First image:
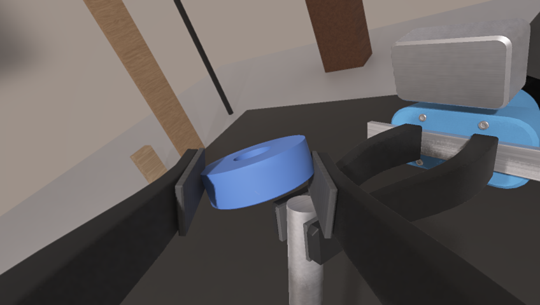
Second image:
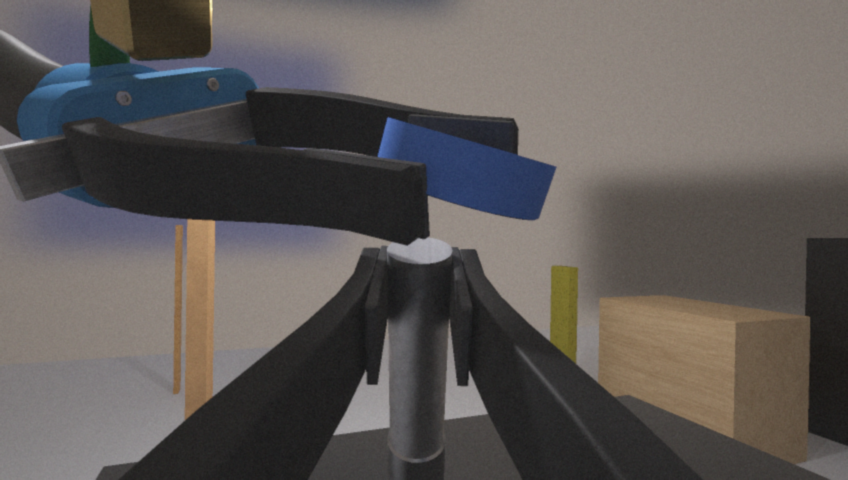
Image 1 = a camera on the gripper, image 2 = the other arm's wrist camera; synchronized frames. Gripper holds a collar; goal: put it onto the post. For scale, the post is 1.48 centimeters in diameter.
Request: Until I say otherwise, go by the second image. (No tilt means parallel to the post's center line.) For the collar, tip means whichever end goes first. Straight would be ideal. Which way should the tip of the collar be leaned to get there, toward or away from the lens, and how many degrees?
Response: Away from the lens, 10°
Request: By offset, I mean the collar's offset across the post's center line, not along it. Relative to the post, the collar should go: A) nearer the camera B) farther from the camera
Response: A
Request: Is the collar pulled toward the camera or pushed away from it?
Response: pushed
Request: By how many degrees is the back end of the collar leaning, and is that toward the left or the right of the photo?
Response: 14°, toward the right.
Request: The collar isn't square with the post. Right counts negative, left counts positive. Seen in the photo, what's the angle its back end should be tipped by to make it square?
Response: 14°
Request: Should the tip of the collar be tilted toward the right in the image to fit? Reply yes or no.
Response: yes
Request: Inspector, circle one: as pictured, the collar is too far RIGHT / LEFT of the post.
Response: Right
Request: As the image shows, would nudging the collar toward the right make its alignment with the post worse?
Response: Yes
